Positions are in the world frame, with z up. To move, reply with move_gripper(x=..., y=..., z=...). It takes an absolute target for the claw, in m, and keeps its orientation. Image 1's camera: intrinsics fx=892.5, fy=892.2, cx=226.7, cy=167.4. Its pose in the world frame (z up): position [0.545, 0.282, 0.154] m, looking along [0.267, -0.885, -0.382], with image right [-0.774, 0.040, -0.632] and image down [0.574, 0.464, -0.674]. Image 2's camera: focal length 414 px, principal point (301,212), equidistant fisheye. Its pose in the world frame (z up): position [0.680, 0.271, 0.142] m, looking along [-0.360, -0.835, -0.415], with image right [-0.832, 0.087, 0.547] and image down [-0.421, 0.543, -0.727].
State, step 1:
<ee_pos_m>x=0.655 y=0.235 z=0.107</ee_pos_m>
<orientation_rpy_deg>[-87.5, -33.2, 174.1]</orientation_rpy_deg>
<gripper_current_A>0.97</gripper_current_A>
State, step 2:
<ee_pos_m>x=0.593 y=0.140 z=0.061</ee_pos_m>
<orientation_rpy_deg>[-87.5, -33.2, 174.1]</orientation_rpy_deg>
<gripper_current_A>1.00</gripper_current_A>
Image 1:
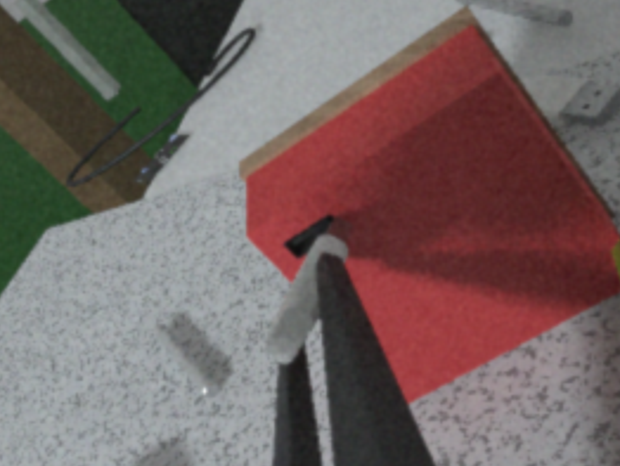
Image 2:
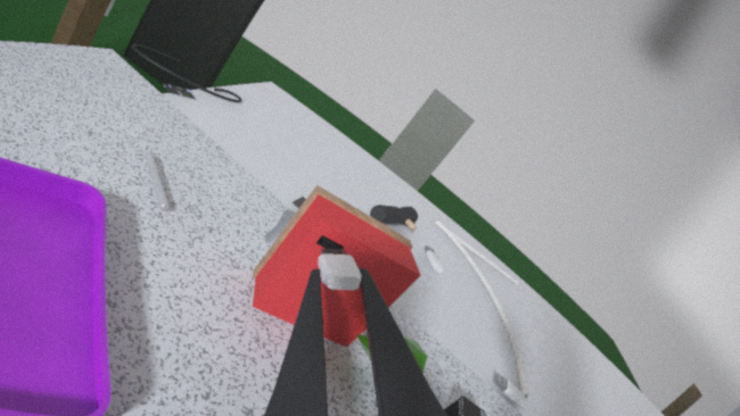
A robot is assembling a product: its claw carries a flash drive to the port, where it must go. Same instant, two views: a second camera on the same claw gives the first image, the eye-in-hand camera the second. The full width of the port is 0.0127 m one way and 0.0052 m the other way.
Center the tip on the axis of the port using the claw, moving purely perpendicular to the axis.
move_gripper(x=0.596, y=0.140, z=0.064)

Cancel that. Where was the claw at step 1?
x=0.655 y=0.235 z=0.107

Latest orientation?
[-87.5, -33.2, 174.1]
